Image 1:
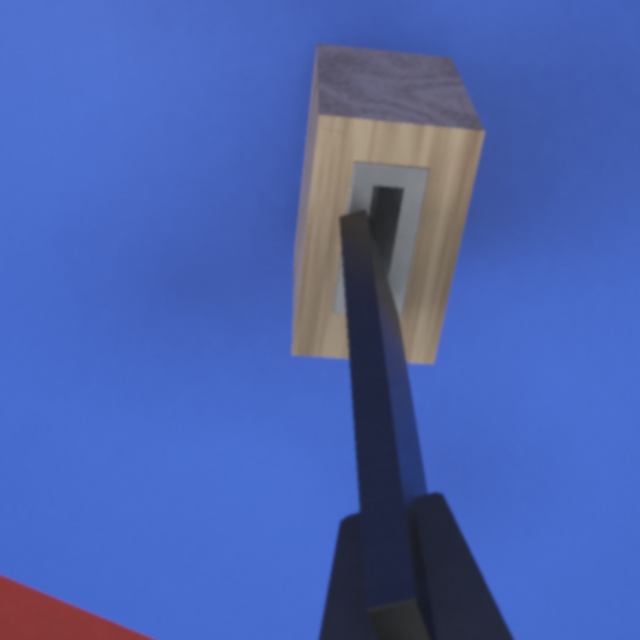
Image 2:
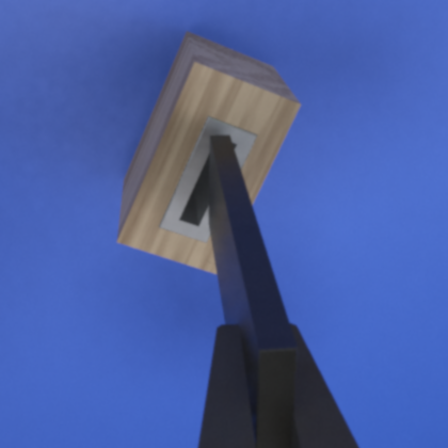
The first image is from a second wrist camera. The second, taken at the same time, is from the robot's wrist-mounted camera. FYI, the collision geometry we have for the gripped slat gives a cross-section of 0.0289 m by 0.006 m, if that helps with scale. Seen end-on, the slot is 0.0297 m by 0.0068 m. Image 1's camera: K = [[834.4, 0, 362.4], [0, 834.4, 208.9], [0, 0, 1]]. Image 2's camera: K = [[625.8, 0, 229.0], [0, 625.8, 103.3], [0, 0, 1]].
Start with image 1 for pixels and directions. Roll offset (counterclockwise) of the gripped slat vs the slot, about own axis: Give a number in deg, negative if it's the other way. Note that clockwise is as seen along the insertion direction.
23
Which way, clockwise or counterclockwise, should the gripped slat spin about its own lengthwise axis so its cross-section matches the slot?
clockwise
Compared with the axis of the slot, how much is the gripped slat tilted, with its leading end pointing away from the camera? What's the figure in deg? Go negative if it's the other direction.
0
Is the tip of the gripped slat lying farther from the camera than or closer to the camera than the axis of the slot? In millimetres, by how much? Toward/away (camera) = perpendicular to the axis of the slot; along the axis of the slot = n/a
farther, 2.9 mm
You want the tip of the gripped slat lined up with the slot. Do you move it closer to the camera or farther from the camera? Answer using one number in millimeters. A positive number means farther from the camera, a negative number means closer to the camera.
-2.9
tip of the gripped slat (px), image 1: (369, 267)
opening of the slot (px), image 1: (379, 245)
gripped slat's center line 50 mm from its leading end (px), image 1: (389, 428)
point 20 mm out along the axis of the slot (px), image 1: (386, 297)
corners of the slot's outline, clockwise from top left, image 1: (373, 185), (404, 187), (384, 301), (355, 298)
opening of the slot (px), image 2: (207, 182)
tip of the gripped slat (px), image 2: (219, 179)
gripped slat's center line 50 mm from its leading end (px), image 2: (240, 273)
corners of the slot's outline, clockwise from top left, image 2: (216, 136), (237, 144), (198, 226), (178, 220)
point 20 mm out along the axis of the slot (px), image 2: (213, 213)
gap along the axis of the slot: 3.7 mm
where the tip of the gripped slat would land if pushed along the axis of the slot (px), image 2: (217, 174)
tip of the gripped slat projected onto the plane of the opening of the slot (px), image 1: (368, 257)
